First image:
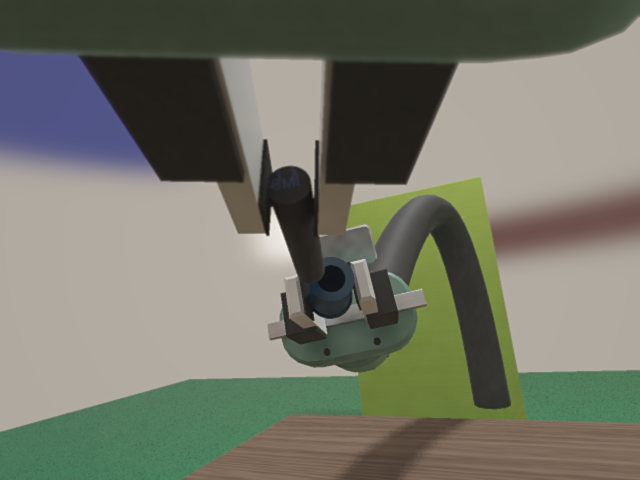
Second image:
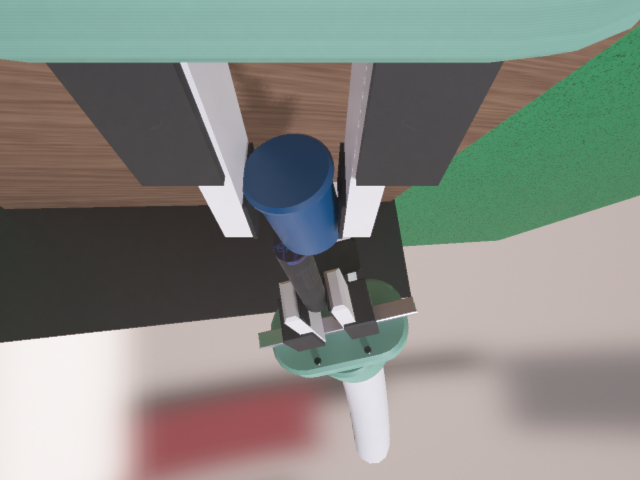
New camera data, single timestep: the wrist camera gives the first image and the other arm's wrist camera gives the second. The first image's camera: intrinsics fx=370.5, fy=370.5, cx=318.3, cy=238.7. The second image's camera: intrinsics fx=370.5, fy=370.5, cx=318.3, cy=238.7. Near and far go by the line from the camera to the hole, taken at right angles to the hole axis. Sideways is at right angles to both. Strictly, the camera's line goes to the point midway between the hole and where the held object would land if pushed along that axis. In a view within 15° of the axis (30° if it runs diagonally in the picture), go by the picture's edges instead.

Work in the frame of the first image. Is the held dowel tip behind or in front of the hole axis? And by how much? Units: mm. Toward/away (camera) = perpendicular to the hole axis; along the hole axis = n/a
1 mm behind
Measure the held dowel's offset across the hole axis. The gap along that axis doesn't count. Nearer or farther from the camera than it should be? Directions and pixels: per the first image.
farther
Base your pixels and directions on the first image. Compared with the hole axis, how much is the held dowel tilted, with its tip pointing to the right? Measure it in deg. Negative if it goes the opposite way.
4
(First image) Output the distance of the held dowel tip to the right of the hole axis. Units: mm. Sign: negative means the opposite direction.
-10
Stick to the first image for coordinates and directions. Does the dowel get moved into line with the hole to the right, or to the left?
right
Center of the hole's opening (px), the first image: (331, 278)
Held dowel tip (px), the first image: (310, 270)
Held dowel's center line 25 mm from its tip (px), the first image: (304, 248)
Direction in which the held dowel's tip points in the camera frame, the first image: [0.07, 0.42, 0.91]
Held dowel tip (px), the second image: (290, 245)
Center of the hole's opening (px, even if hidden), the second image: (310, 224)
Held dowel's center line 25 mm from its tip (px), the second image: (301, 269)
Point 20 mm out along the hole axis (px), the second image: (320, 247)
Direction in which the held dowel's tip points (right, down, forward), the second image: [-0.12, -0.43, -0.89]
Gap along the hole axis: 10 mm
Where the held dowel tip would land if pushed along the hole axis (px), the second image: (282, 233)
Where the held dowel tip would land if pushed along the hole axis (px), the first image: (310, 277)
